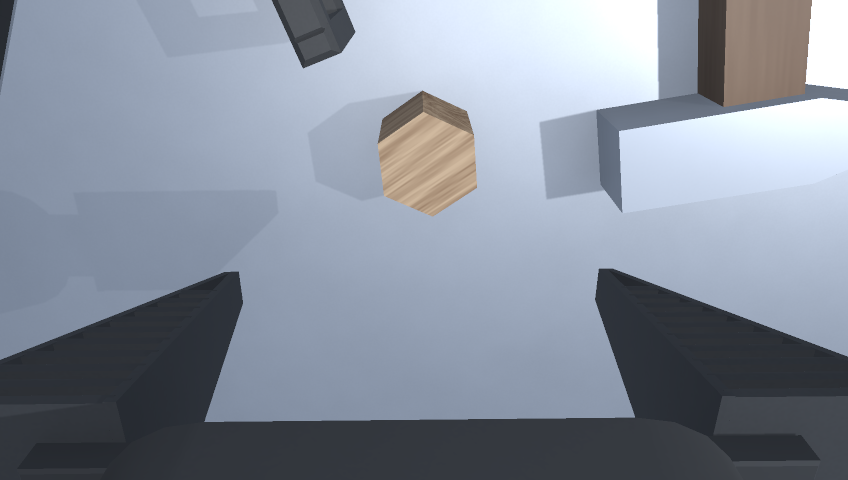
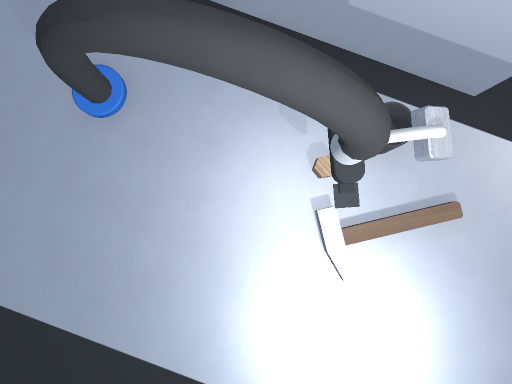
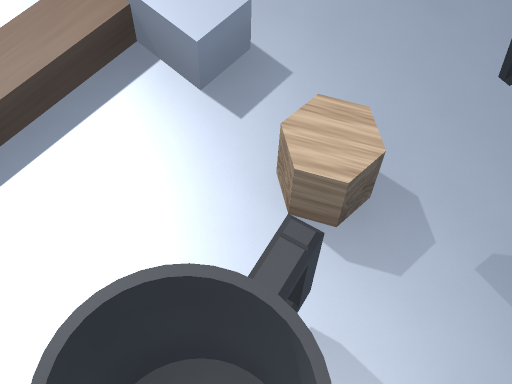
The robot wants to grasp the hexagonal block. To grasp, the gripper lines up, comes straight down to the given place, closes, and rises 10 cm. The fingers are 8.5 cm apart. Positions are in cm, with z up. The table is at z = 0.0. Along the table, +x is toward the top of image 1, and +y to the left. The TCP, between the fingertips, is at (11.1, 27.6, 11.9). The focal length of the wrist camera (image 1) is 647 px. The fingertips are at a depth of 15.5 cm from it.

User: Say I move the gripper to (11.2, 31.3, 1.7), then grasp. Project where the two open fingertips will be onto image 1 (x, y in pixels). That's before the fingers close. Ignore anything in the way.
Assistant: (208, 154) and (432, 153)

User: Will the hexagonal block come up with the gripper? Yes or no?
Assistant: No
